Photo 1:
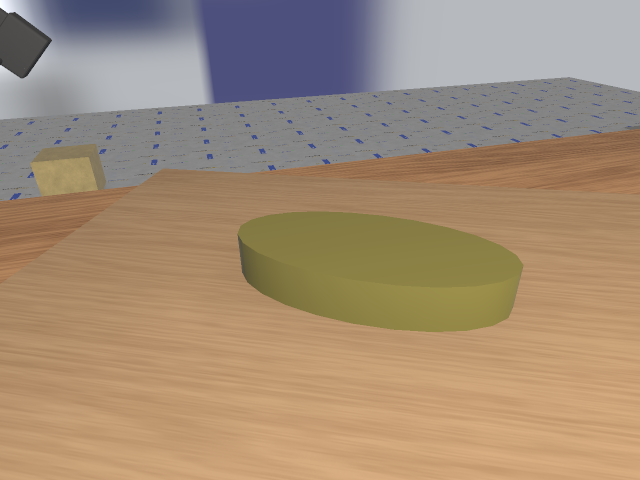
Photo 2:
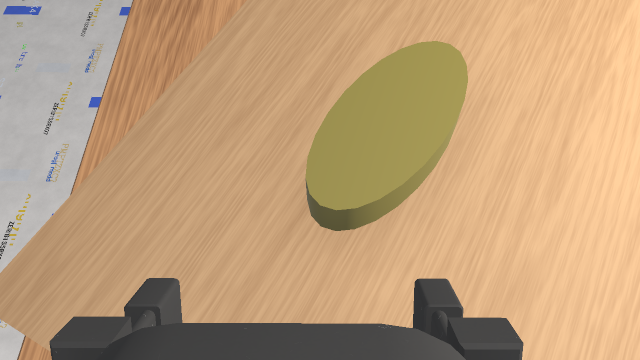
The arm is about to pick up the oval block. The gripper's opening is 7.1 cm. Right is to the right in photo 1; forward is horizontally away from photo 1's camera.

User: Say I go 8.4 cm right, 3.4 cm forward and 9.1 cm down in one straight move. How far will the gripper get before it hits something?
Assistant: About 12.1 cm
